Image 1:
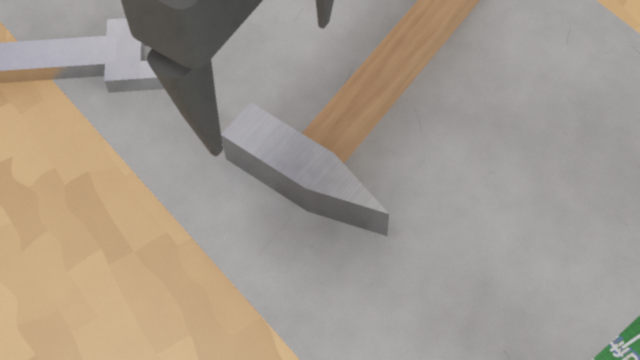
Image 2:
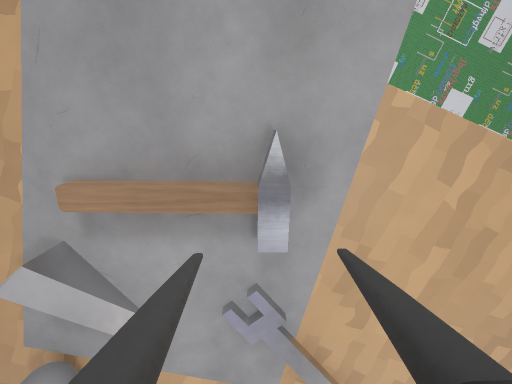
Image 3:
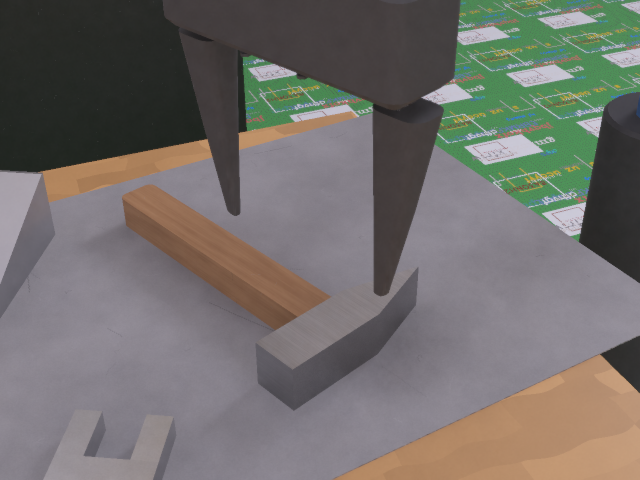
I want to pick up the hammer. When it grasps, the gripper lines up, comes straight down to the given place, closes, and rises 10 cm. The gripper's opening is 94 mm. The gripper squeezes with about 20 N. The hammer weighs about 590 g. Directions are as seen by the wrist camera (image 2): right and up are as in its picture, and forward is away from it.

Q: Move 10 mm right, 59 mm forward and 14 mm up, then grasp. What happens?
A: It's held firmly, and lifts cleanly.
